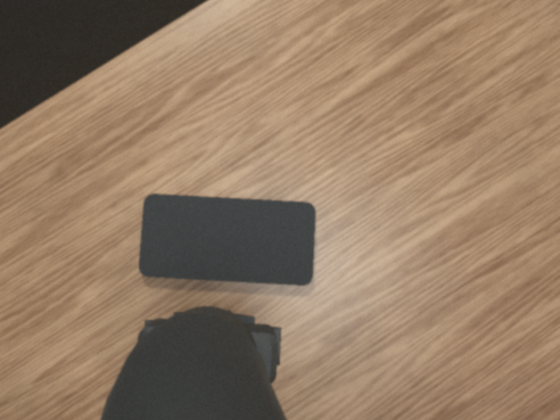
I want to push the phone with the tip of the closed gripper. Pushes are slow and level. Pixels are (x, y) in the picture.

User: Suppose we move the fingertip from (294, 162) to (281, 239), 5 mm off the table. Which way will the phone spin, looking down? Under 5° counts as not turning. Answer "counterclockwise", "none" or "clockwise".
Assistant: clockwise

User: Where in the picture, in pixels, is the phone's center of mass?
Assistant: (227, 239)

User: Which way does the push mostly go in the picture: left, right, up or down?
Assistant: down
